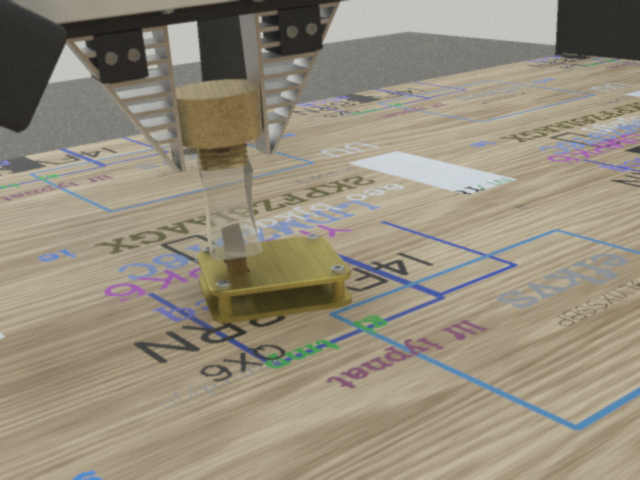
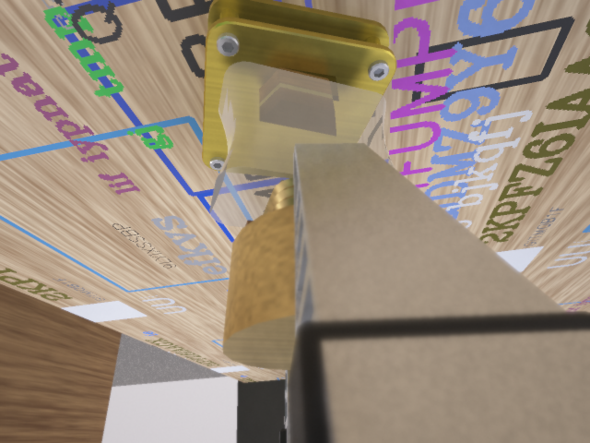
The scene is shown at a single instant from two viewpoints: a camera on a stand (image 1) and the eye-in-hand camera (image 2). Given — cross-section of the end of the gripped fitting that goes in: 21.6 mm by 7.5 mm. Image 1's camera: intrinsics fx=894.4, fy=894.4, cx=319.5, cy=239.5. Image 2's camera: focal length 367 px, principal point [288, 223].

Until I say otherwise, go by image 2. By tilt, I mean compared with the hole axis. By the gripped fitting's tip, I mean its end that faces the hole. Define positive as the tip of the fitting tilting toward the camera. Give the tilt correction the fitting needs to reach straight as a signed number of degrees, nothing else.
3
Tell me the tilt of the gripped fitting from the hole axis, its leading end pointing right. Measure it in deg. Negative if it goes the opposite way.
0
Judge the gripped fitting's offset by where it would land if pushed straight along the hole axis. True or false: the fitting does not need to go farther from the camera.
False
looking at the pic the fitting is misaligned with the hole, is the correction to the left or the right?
to the right
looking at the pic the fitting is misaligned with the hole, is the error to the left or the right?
to the left
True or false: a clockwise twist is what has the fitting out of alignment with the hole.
True
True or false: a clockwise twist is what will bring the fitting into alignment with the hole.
False
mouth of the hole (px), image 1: [235, 263]
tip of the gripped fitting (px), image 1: [236, 264]
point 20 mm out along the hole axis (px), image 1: [232, 217]
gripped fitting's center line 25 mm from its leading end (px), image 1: [228, 206]
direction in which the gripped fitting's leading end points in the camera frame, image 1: [0.08, 0.93, 0.36]
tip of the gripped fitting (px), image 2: [300, 84]
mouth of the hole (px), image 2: [306, 84]
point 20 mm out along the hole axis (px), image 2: [312, 137]
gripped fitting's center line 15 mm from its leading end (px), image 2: [304, 120]
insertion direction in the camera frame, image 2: [-0.05, -0.86, 0.51]
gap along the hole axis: 0 mm
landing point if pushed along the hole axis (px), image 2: [300, 83]
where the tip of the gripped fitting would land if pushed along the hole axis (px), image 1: [236, 265]
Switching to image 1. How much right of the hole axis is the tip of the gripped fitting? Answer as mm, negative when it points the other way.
0
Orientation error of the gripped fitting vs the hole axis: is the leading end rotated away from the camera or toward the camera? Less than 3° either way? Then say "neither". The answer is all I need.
neither
